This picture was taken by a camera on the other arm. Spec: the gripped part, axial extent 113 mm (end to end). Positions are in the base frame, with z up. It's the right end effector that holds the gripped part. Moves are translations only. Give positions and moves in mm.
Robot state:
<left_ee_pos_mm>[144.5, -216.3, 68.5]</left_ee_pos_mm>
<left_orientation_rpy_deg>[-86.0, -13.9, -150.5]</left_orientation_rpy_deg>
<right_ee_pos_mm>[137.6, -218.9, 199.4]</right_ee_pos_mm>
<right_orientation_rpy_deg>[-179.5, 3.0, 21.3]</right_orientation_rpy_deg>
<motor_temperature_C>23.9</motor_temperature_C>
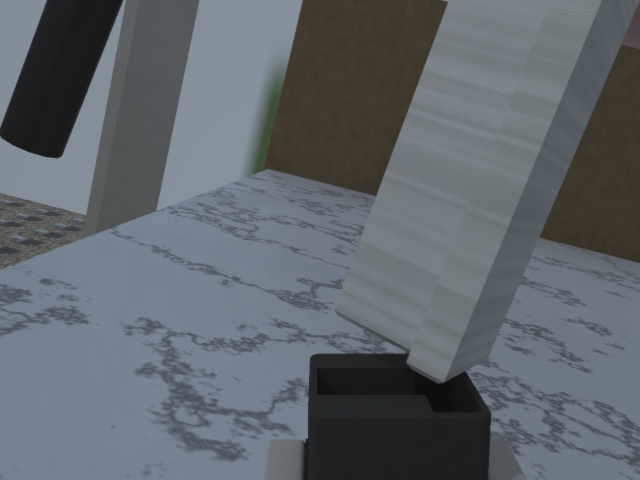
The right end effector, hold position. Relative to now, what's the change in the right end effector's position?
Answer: [0.0, 0.0, 0.0]
